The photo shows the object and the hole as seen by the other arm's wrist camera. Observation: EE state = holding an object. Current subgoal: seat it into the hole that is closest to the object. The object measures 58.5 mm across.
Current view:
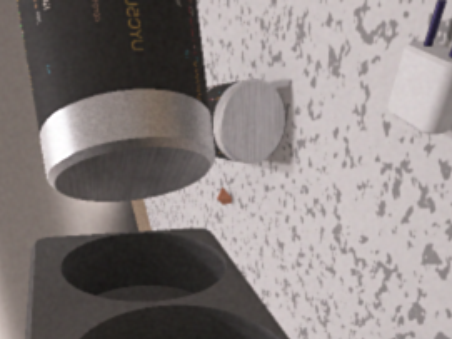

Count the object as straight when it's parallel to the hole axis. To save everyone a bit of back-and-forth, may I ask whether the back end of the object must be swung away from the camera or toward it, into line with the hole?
Toward
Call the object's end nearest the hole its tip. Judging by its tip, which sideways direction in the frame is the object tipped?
Right
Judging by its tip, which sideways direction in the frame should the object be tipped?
Left
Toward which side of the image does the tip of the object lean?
Right
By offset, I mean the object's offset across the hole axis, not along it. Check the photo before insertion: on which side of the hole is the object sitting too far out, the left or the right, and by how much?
The left, 2.8 mm
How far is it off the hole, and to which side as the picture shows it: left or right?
2.8 mm to the left
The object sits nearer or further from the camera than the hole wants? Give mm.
Nearer, 2.7 mm.
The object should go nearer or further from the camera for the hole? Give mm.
Further, 2.7 mm.
